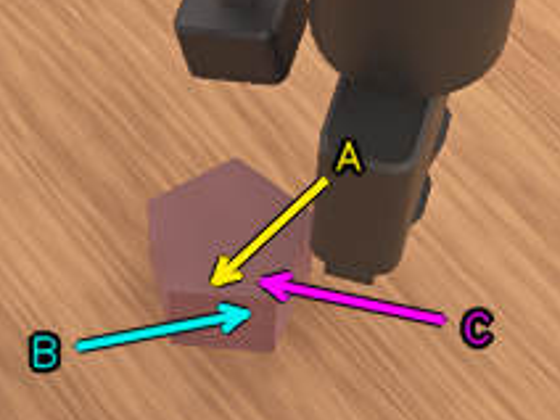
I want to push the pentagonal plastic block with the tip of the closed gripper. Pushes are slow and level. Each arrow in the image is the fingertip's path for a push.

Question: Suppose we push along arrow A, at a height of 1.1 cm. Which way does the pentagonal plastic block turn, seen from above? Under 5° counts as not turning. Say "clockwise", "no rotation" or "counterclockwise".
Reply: no rotation
